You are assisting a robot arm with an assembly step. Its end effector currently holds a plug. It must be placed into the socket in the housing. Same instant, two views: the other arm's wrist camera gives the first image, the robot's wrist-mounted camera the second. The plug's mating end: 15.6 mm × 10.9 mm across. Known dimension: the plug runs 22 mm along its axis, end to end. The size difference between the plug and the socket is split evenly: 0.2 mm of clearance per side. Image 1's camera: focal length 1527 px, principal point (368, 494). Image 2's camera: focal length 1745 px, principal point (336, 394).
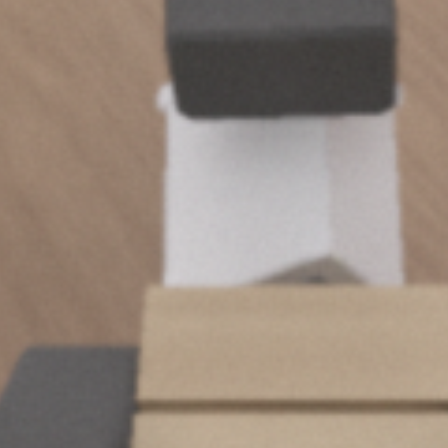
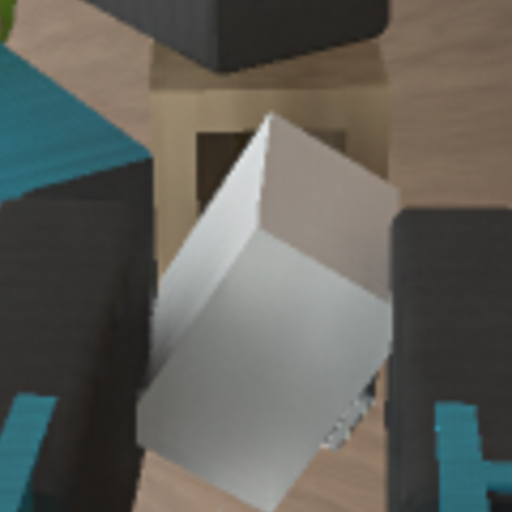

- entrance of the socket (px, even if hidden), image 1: (304, 355)
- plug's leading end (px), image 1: (285, 313)
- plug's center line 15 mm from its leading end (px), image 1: (282, 157)
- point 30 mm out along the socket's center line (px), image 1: (311, 72)
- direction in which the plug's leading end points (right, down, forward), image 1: [0.04, 0.91, -0.41]
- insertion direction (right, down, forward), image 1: [0.00, 0.87, -0.49]
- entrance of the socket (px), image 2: (271, 227)
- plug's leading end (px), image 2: (278, 232)
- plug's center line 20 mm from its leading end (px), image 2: (265, 360)
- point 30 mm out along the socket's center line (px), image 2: (297, 442)
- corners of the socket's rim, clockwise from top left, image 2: (195, 132), (347, 129), (342, 317), (200, 320)
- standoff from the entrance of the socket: 4.2 mm
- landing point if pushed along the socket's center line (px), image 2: (275, 208)
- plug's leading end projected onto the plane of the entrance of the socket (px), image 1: (283, 357)
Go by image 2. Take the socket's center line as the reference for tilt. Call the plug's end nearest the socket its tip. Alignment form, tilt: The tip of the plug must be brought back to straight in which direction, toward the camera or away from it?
The tip must be brought back 3° toward the camera.
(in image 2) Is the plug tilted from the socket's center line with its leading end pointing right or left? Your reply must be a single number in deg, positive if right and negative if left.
5
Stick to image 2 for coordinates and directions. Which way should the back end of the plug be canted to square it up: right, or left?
It should be canted right.
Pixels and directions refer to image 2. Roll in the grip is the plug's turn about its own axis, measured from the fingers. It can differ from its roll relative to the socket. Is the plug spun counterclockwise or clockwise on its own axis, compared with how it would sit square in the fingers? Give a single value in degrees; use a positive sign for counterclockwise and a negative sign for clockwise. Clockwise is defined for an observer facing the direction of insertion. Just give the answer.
-32
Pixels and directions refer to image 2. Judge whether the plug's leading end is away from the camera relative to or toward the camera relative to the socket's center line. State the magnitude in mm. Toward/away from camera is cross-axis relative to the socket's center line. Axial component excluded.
toward, 1.6 mm
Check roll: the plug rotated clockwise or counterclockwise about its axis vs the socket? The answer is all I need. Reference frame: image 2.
clockwise
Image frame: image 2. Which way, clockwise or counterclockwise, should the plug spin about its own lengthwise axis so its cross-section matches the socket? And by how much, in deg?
counterclockwise, 32 degrees
